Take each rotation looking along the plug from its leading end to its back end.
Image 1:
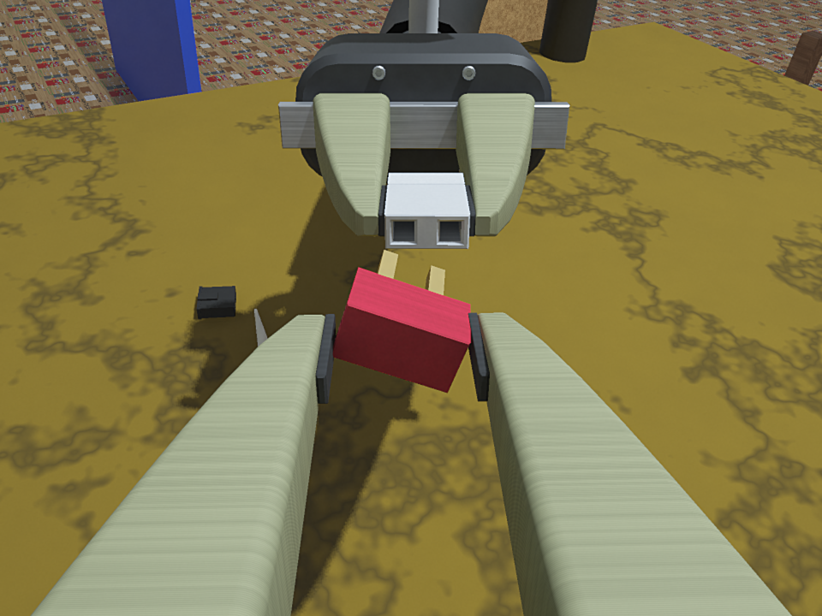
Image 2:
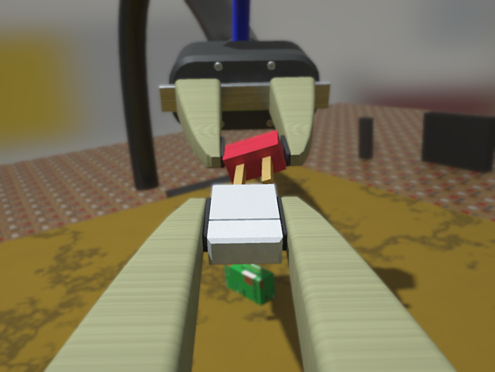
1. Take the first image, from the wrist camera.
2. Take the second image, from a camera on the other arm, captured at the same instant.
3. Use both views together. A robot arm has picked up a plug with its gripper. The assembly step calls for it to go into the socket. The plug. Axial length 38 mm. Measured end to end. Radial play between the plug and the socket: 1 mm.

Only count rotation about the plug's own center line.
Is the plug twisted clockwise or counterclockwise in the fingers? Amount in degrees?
18.4° counterclockwise
